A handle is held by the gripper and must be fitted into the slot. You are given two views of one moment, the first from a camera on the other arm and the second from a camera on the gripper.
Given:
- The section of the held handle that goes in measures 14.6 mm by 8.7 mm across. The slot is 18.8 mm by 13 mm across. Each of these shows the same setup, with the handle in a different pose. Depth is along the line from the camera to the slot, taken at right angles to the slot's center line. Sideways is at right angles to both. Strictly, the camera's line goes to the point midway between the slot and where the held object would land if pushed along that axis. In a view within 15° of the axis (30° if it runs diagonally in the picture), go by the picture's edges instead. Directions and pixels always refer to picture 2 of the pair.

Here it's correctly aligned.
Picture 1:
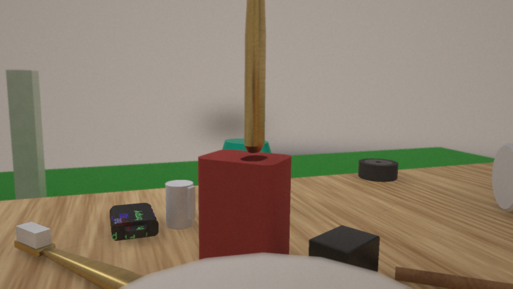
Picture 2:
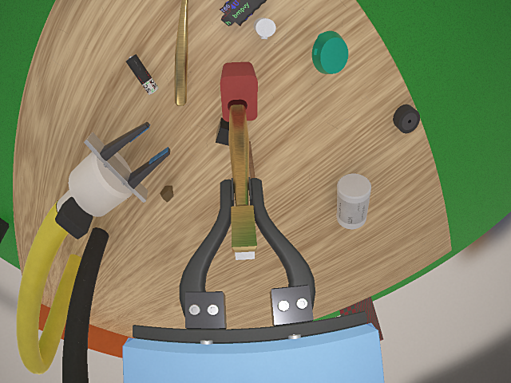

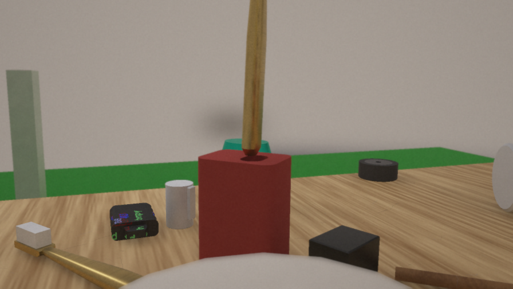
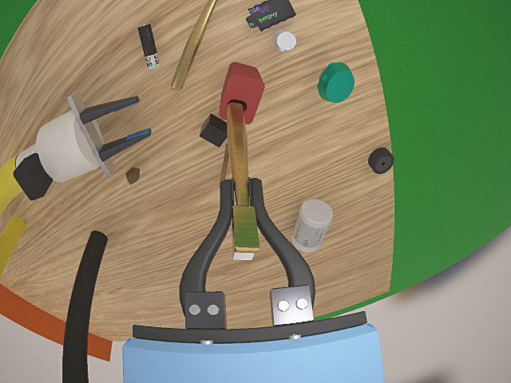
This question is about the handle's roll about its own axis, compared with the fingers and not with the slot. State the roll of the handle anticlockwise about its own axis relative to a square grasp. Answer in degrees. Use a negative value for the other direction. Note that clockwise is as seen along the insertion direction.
-12

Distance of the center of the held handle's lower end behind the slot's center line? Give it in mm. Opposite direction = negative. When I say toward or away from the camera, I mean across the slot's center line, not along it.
-2

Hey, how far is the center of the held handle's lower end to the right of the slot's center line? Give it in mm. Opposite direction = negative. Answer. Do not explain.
-2

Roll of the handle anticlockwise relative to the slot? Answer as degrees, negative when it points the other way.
6
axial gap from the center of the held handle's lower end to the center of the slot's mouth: 2 mm

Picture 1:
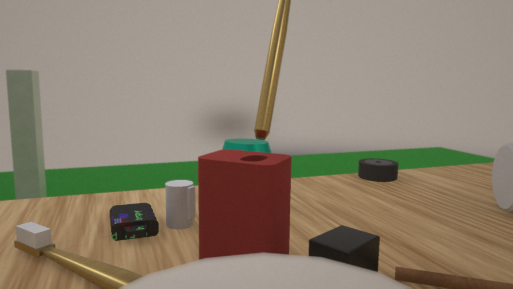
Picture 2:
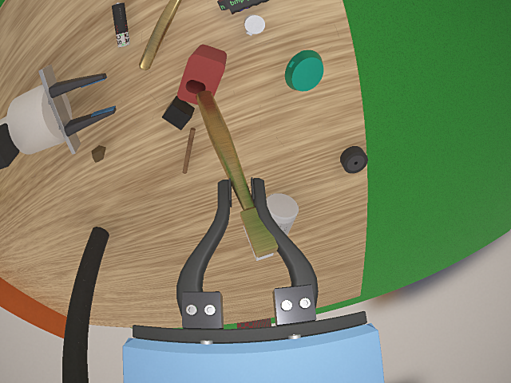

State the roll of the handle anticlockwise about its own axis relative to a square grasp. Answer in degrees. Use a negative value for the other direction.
-1

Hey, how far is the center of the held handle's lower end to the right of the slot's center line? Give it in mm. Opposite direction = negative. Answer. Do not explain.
8

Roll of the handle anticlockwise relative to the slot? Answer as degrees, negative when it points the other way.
24
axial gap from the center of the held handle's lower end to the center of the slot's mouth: 10 mm

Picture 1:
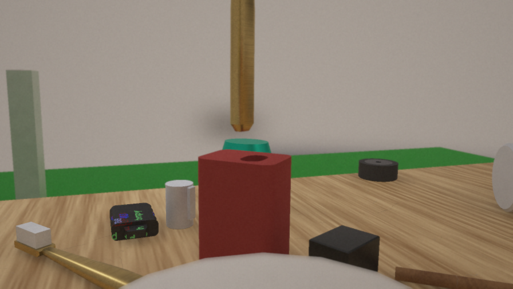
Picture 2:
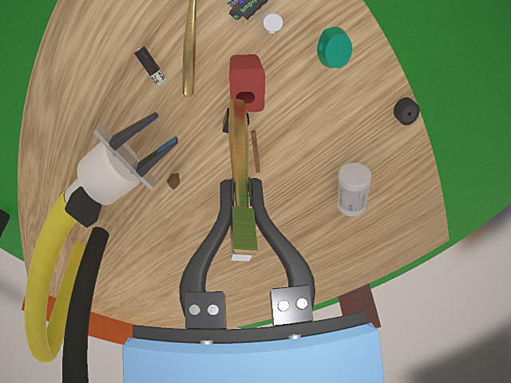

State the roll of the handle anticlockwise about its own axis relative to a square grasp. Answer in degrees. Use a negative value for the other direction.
-13

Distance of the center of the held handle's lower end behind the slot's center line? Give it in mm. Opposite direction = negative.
-4

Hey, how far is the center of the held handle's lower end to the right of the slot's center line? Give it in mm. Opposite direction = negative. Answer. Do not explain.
-8

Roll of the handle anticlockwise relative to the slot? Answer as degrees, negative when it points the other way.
-13
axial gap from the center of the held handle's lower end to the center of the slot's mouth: 16 mm

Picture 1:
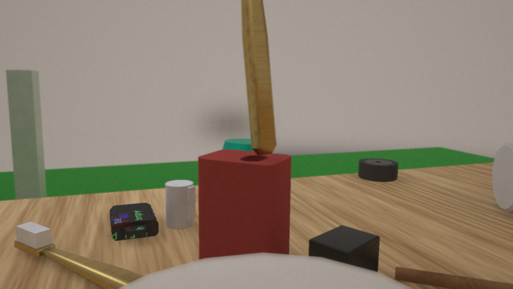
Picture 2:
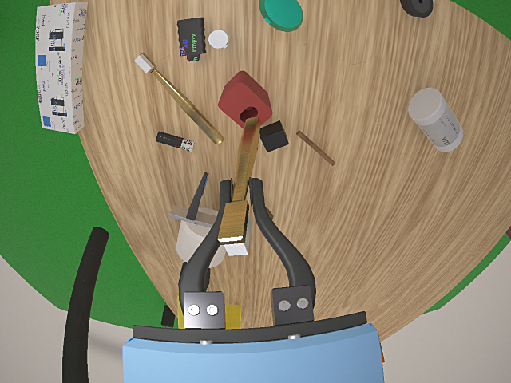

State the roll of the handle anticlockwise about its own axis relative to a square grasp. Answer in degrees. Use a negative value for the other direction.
12

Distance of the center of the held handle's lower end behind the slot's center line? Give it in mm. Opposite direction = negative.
5

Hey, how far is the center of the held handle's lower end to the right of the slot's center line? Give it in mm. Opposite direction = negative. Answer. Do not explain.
4

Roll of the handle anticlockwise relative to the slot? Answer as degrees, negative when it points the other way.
-32
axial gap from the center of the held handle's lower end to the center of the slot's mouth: 3 mm

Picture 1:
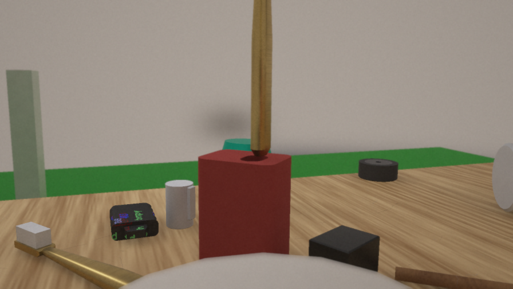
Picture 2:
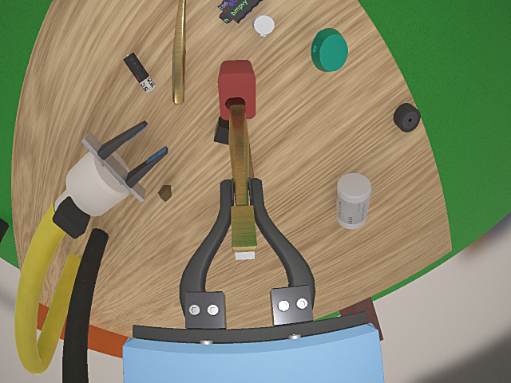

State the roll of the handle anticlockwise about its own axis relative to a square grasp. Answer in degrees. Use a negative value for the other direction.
0

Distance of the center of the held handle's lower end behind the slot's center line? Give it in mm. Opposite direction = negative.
3

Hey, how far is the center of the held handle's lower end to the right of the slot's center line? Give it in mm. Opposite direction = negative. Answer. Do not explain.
2

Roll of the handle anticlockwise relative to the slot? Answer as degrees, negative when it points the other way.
0
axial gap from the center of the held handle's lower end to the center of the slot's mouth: 2 mm
